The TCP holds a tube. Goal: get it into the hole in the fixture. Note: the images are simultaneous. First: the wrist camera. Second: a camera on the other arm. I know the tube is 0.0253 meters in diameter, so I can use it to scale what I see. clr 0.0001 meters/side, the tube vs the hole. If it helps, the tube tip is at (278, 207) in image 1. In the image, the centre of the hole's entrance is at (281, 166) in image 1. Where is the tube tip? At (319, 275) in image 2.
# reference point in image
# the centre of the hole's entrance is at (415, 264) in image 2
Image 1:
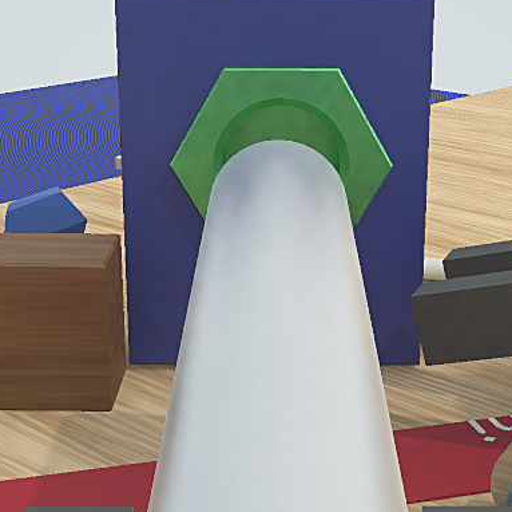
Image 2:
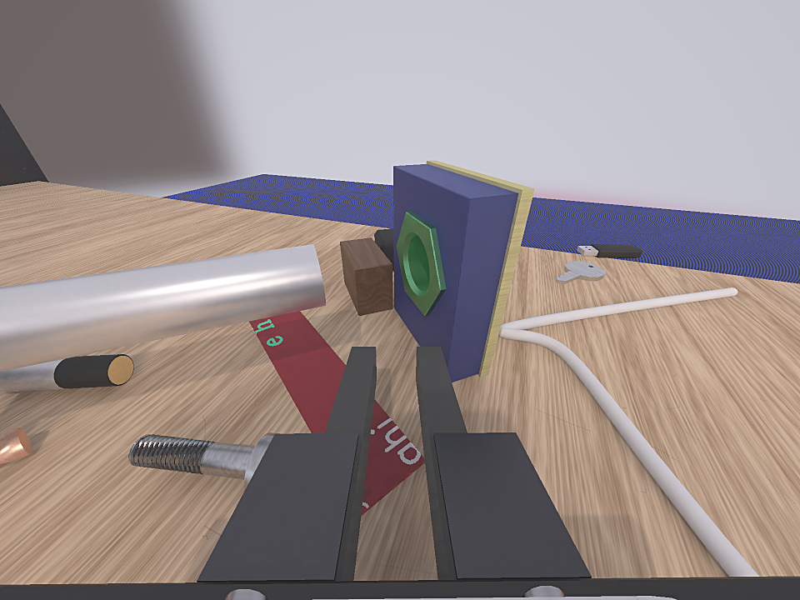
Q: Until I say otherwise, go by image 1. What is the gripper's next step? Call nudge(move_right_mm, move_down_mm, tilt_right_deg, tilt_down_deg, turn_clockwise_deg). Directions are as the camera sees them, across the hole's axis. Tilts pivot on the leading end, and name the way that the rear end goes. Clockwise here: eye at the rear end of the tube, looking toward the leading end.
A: nudge(0.6, 2.4, 0, 0, 0)
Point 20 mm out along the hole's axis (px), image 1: (281, 189)
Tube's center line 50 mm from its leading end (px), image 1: (278, 298)
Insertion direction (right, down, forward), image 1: [-0.01, -0.33, 0.94]
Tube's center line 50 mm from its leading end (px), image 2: (175, 299)
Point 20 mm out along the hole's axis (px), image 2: (373, 272)
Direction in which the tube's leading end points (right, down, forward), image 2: [0.93, -0.20, 0.31]
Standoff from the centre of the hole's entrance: 43 mm
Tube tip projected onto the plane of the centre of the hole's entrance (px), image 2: (414, 259)
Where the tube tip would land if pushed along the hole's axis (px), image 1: (278, 155)

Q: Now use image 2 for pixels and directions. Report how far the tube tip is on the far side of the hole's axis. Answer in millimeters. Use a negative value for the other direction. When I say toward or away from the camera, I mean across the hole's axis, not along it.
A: -1
